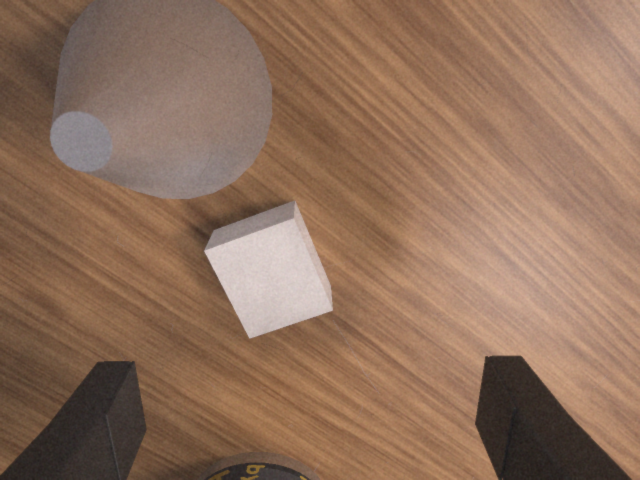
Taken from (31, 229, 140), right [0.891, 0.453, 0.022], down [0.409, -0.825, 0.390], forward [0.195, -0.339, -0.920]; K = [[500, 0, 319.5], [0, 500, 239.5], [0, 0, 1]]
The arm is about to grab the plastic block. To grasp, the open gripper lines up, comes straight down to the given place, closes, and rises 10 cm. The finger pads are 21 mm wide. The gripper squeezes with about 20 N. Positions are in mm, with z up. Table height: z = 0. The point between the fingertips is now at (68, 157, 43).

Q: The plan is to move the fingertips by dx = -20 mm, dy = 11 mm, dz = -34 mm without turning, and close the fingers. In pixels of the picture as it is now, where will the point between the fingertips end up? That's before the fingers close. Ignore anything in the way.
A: (266, 262)

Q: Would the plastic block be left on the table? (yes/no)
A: no
